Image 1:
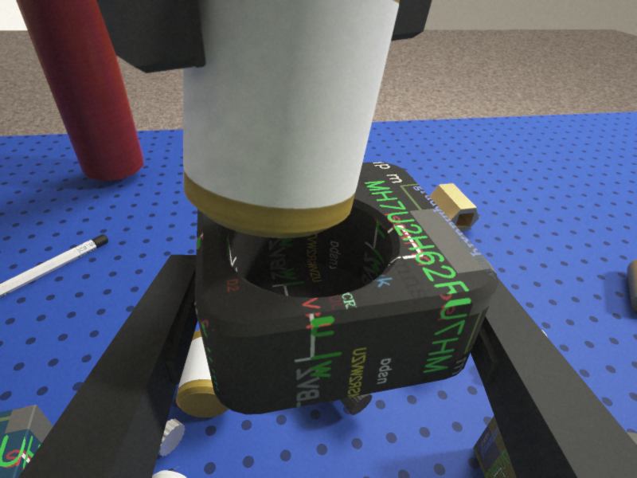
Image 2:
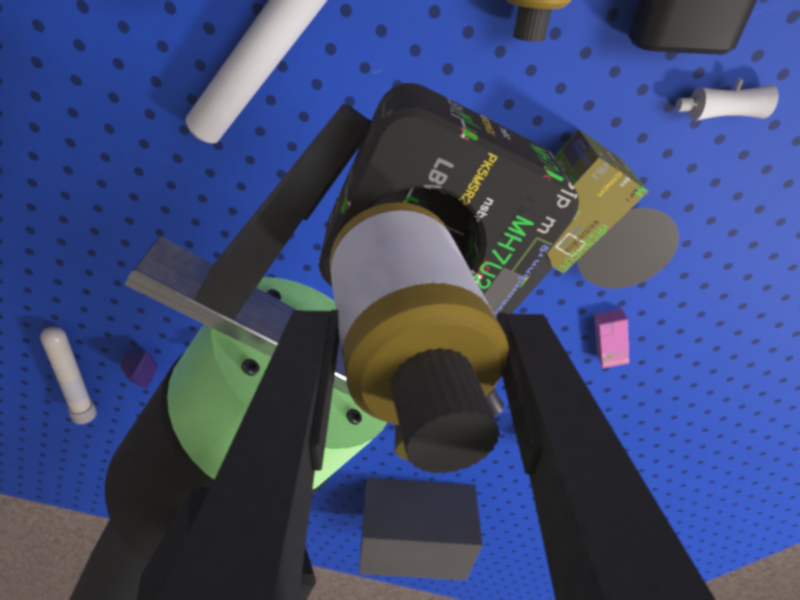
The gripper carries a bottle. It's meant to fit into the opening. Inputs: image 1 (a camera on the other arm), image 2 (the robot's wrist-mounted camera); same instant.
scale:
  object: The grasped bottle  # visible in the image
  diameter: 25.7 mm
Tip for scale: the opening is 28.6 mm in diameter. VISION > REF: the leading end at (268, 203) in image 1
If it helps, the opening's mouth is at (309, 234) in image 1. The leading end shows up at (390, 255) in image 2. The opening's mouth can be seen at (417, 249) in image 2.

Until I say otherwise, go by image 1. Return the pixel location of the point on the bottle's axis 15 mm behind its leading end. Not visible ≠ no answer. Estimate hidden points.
(280, 105)
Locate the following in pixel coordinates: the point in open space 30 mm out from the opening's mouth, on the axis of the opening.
(313, 40)
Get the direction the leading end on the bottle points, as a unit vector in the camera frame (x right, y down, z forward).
[-0.16, 0.86, 0.49]
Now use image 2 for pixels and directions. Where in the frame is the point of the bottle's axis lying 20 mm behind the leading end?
(409, 313)
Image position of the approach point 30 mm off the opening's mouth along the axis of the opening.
(423, 337)
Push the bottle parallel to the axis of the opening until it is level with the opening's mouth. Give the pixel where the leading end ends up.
(390, 238)
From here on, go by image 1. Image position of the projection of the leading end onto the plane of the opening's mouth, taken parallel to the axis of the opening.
(270, 239)
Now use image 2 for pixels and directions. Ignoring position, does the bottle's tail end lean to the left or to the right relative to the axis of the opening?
right
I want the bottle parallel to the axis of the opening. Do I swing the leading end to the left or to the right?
right
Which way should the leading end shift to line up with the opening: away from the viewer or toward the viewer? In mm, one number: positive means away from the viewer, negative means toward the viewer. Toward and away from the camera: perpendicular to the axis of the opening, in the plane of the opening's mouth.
3.0
